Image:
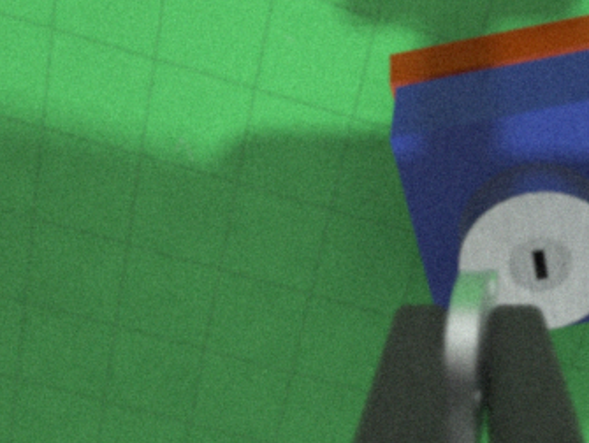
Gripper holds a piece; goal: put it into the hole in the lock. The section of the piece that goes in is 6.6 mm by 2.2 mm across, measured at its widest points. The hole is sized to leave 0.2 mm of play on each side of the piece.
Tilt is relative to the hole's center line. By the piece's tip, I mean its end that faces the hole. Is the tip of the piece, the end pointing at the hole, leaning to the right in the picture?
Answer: Yes
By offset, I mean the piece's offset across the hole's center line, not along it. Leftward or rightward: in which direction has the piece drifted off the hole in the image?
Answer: Leftward
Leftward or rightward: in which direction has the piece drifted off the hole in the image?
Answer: Leftward
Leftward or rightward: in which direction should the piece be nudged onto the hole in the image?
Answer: Rightward
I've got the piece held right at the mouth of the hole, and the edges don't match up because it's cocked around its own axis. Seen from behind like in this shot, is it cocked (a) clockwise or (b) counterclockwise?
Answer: a
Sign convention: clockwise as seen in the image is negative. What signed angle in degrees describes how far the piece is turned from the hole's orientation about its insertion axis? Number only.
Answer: -11
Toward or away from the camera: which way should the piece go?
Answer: Away from the camera
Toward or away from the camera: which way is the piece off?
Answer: Toward the camera
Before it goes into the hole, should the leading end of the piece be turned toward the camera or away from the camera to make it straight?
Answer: toward
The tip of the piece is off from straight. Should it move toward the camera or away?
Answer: toward
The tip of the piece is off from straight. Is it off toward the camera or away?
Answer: away
